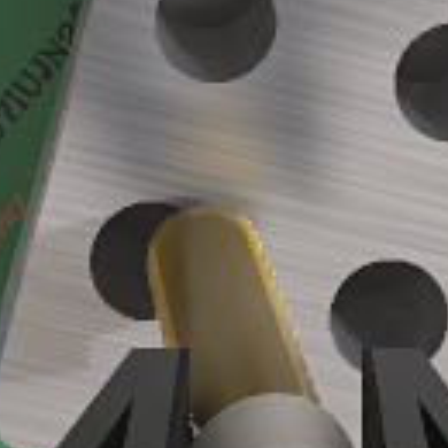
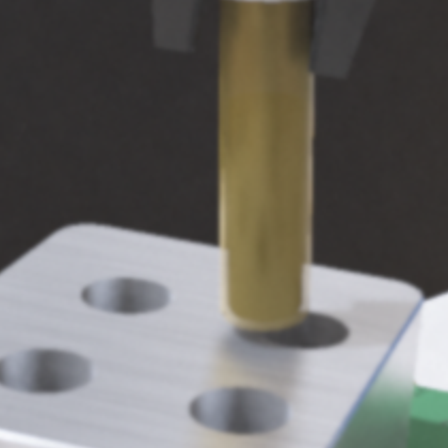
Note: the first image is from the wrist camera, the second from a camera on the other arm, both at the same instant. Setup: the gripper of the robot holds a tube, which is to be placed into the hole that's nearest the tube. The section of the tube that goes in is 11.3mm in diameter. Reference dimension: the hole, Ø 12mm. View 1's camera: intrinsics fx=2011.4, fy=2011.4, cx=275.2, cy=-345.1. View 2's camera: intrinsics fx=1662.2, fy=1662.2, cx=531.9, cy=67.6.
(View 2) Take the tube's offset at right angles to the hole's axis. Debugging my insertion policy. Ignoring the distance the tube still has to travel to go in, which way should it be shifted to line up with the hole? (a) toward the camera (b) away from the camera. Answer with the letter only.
b
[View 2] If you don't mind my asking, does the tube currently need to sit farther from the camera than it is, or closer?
farther
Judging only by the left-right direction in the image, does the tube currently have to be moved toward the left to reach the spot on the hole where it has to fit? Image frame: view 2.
No
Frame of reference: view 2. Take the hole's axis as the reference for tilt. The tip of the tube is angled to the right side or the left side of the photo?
It is angled to the right side.
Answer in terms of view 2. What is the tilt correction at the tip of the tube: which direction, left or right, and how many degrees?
Left, 5°
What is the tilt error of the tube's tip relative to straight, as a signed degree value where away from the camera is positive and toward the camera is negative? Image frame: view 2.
-3°
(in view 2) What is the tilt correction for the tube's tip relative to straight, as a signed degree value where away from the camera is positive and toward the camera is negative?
+3°
